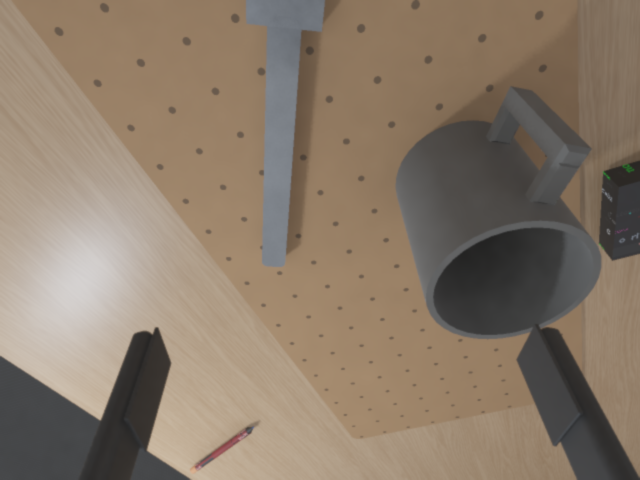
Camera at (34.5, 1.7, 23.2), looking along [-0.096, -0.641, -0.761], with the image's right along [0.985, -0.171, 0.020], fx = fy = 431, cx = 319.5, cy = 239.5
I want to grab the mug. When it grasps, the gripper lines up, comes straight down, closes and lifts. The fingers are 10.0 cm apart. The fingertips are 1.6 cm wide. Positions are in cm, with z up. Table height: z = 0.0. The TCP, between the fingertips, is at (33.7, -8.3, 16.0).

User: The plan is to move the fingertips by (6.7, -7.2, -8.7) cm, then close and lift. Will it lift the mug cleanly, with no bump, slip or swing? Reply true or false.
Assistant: true

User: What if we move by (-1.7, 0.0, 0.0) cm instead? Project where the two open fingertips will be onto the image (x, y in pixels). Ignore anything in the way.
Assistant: (108, 352) and (463, 349)

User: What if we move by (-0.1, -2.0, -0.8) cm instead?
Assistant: (193, 361) and (504, 358)

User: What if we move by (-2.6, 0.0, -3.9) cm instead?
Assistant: (123, 260) and (407, 259)

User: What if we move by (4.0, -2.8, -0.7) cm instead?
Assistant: (325, 363) and (631, 360)

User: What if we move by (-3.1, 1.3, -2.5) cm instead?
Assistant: (73, 266) and (396, 264)

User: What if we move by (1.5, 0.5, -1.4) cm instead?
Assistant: (220, 287) and (562, 285)
